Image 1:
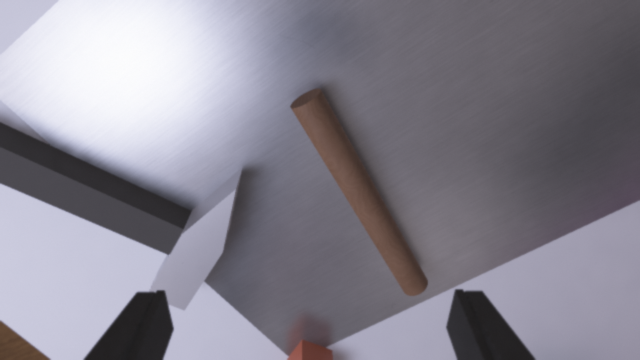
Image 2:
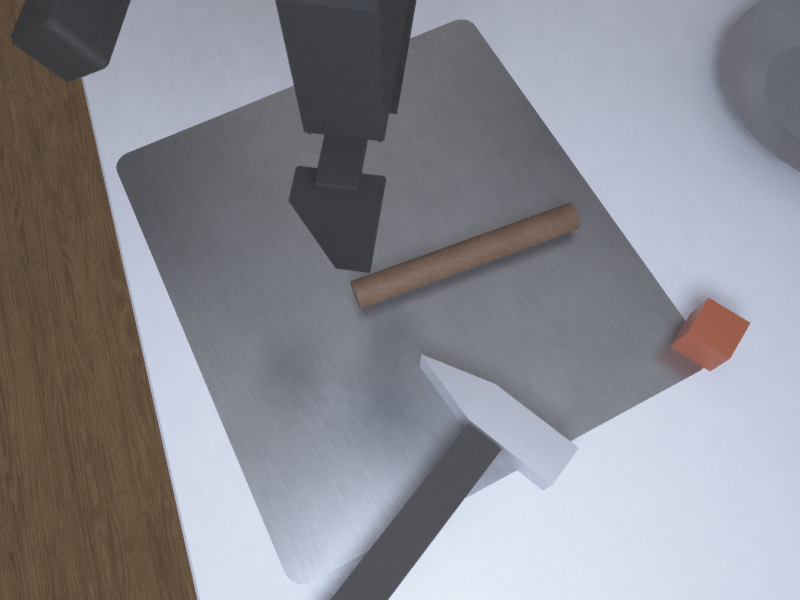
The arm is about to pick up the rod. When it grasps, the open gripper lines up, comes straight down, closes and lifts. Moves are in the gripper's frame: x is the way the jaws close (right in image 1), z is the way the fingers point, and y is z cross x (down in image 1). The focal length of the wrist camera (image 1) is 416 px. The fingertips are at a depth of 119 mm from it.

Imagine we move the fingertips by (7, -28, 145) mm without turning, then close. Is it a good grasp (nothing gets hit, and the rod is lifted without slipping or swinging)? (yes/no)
no

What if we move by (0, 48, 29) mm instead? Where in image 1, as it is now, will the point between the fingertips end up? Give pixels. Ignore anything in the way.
(310, 337)
